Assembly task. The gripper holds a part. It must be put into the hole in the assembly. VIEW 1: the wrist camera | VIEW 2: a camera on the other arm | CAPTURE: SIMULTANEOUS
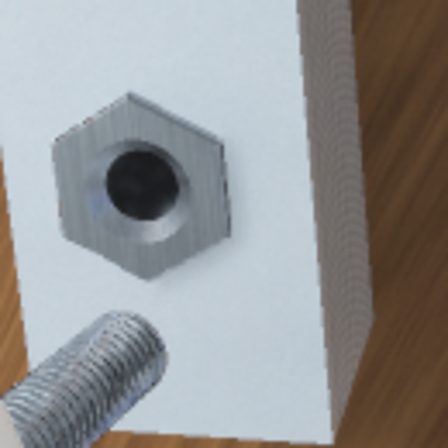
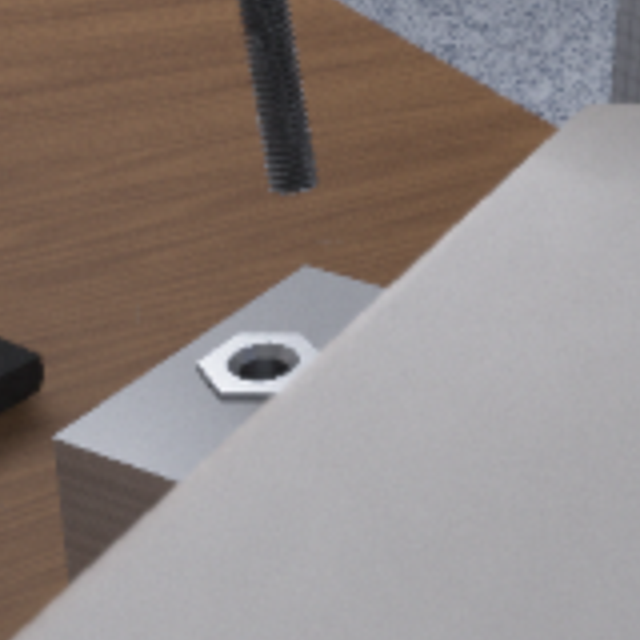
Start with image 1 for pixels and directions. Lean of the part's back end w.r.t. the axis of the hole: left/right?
Left

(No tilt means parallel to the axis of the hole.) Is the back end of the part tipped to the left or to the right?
left

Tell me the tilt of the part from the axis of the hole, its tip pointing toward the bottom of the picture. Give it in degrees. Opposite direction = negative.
0

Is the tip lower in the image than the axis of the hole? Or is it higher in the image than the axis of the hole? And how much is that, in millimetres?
0.6 mm lower

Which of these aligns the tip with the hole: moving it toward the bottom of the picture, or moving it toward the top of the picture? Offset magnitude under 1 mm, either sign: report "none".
none
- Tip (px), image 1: (129, 349)
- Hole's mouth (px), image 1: (137, 191)
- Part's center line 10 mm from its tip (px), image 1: (77, 394)
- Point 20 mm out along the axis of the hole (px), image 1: (85, 259)
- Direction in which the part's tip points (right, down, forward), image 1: [0.56, -0.25, 0.79]
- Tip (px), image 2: (294, 187)
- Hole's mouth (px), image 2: (263, 361)
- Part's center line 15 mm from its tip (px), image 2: (279, 97)
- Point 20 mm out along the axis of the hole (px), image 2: (259, 259)
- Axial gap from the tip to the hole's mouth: 36.2 mm
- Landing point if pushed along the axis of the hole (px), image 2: (299, 380)
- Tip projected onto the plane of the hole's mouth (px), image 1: (217, 208)

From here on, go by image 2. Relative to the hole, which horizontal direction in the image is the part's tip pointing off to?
Right
